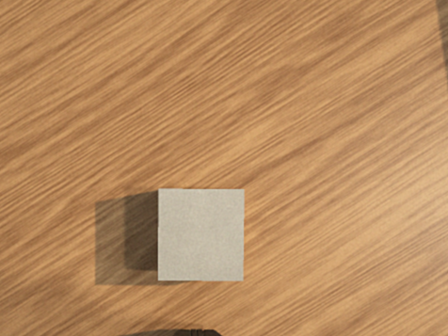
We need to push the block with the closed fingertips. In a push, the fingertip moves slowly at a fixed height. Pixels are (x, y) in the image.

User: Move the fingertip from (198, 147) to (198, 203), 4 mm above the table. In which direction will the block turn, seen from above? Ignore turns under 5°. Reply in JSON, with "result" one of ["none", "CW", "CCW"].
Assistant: {"result": "none"}
